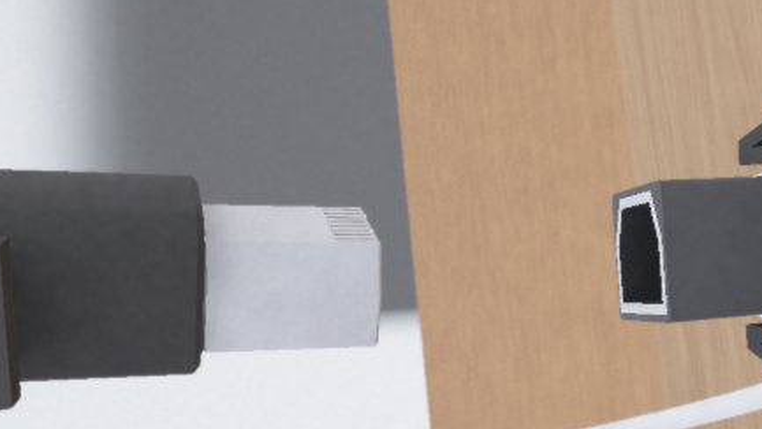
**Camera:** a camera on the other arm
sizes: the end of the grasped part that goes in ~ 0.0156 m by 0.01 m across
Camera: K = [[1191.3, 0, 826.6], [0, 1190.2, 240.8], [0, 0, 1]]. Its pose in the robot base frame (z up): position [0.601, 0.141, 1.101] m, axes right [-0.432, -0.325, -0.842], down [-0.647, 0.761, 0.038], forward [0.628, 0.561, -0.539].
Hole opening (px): (638, 254)
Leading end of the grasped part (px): (368, 270)
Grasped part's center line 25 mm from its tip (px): (77, 272)
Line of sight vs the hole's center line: 75 degrees
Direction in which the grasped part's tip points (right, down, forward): [0.86, 0.01, 0.51]
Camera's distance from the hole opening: 13.0 cm
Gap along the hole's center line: 27.2 mm
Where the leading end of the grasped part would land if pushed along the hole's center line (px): (630, 253)
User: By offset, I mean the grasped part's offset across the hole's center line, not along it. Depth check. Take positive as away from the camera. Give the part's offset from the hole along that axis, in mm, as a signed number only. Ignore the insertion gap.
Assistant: +3.7
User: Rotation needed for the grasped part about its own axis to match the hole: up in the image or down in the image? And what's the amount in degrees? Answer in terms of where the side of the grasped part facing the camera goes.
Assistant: Up, 22 degrees
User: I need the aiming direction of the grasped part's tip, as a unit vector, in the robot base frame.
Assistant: [-0.05, 0.01, -1.00]
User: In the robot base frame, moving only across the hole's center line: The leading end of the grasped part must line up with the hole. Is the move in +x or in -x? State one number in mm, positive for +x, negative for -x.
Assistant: -2.8
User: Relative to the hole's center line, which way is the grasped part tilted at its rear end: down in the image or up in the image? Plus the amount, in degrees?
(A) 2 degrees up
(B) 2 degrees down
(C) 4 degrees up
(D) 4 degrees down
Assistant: C
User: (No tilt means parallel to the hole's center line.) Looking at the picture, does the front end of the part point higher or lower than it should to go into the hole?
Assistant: lower
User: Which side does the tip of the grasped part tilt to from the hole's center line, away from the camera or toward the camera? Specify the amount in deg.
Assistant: Away, 7 degrees
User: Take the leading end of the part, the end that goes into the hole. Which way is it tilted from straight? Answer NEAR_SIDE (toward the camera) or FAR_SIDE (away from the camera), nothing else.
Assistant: FAR_SIDE
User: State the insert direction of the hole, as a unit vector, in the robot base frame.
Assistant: [-0.10, -0.11, -0.99]
